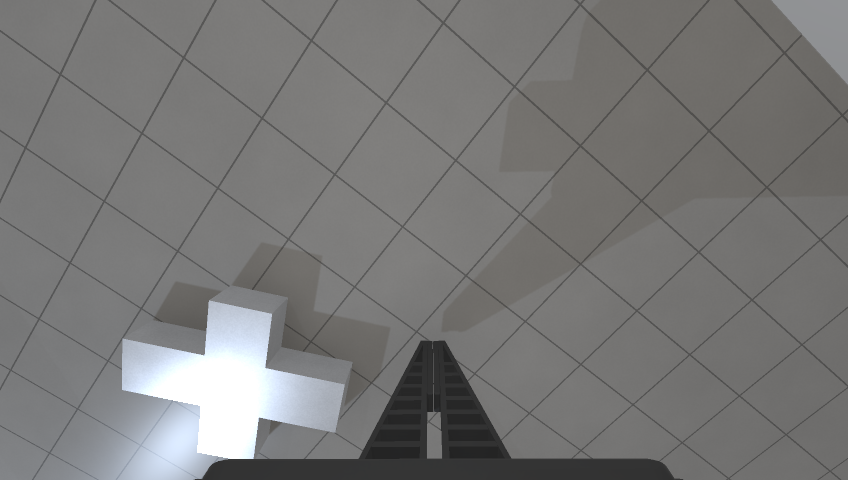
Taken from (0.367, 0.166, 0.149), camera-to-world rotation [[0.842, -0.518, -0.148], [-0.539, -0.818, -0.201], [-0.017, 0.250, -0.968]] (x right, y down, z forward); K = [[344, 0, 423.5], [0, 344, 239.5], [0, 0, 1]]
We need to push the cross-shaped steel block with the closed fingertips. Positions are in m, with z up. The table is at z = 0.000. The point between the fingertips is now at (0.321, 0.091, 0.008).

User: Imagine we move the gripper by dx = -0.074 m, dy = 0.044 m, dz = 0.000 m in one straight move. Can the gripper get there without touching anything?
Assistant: No
